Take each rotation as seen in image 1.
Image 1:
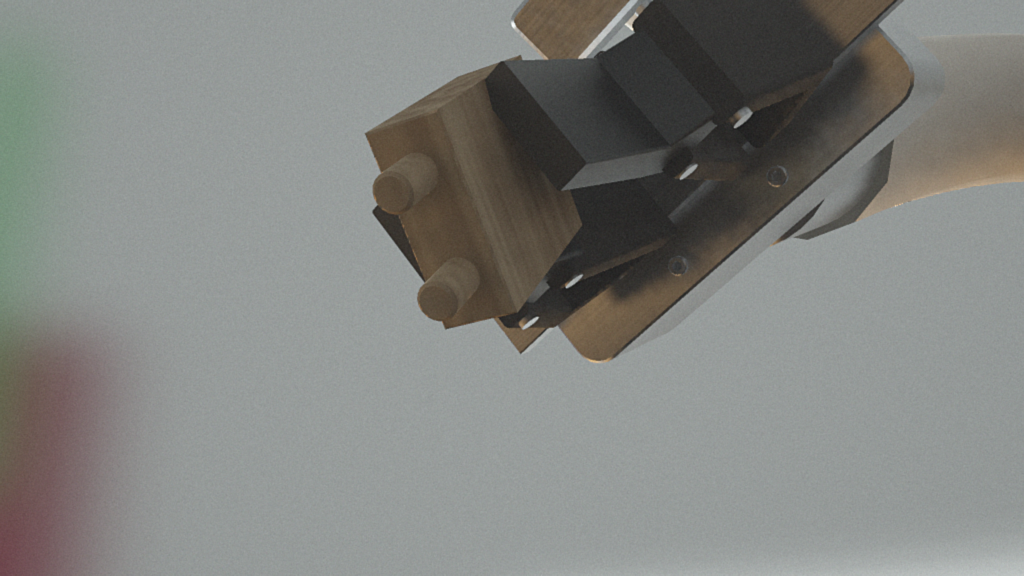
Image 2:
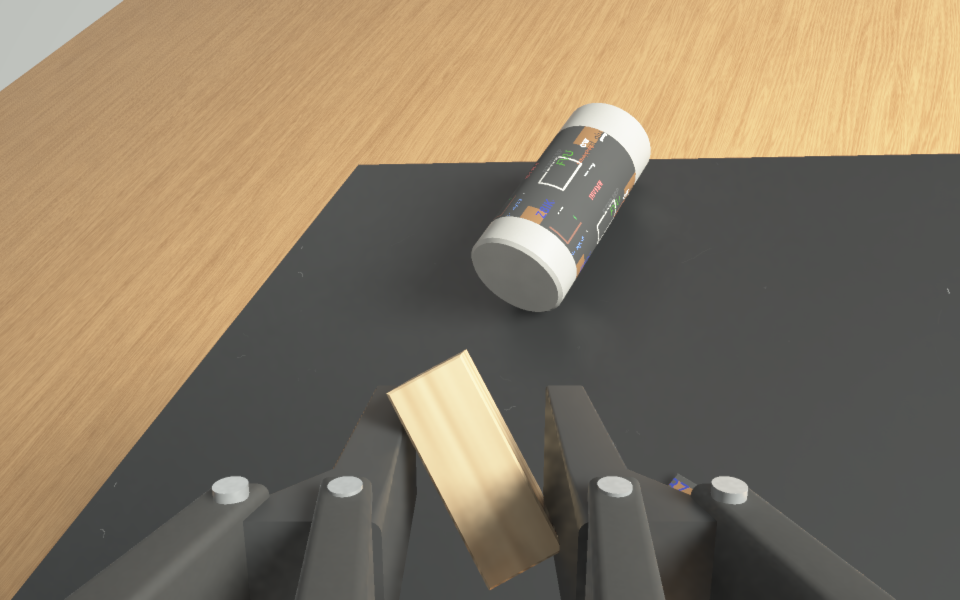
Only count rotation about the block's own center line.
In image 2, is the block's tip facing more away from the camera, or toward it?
Away
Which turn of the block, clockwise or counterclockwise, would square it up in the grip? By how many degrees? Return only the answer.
28° counterclockwise
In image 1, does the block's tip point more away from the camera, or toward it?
Toward
